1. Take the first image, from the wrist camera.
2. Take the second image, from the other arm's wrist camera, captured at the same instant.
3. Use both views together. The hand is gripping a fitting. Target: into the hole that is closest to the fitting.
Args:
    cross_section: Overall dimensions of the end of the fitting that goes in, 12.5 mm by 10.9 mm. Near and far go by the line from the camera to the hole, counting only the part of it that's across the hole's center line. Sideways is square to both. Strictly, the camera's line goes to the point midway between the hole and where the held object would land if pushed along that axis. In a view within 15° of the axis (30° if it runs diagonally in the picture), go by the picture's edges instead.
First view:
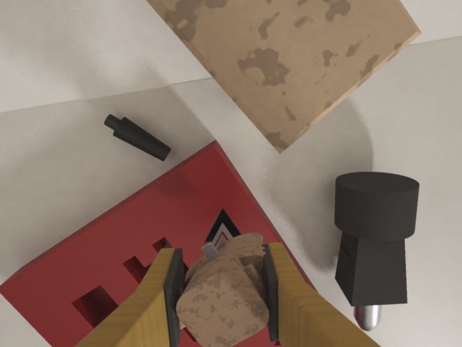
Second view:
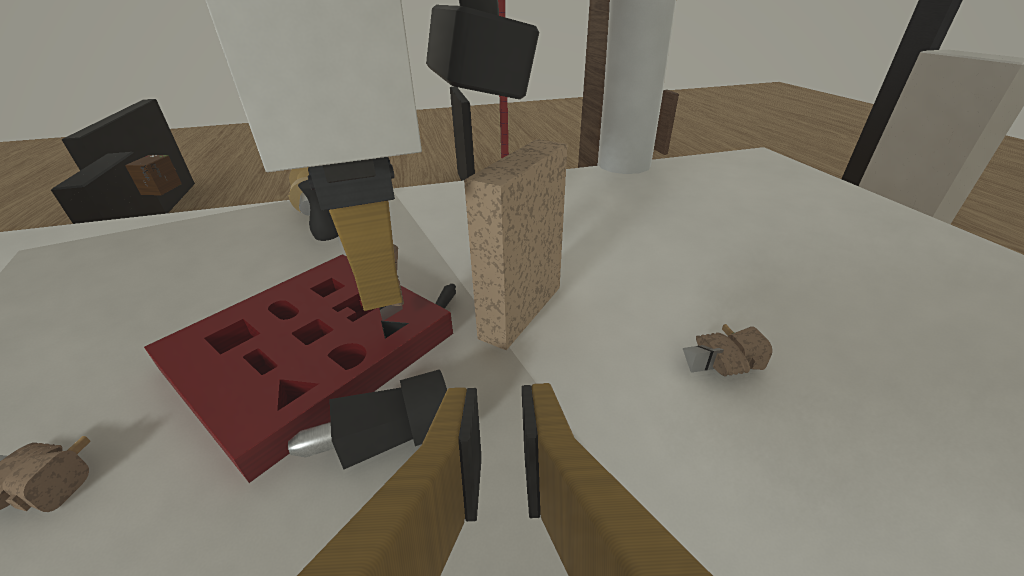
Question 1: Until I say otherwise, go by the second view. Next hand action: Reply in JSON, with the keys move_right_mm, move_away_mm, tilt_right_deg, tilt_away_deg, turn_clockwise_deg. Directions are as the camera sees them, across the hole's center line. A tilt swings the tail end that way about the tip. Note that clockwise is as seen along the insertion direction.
{"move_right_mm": 0.0, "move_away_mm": 0.0, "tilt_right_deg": 0, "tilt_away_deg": 0, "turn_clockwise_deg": 0}
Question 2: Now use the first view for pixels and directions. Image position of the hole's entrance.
[223, 230]
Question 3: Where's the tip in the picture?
[223, 241]
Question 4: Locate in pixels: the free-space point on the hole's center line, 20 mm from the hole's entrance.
[223, 257]
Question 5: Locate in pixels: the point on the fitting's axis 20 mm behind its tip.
[223, 274]
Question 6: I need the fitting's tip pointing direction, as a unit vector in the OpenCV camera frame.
[-0.02, -0.25, 0.97]
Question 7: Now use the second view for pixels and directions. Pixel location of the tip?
[388, 312]
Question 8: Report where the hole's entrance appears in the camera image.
[391, 327]
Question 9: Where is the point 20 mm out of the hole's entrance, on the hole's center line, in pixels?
[384, 295]
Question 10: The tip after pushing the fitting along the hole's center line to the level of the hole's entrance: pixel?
[391, 327]
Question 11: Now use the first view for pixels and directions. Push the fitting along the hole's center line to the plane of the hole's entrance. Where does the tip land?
[223, 229]
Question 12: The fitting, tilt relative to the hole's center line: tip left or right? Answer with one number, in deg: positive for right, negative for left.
0
